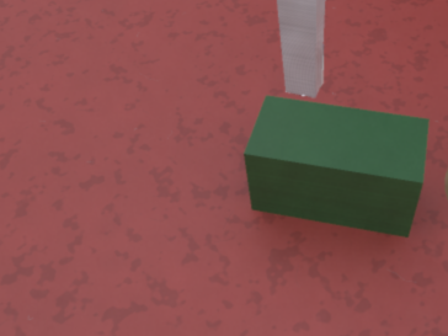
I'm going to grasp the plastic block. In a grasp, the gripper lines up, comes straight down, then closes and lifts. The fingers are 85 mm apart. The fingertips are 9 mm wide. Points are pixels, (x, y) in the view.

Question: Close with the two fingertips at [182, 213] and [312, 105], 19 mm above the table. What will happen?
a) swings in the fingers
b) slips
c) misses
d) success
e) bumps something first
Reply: b
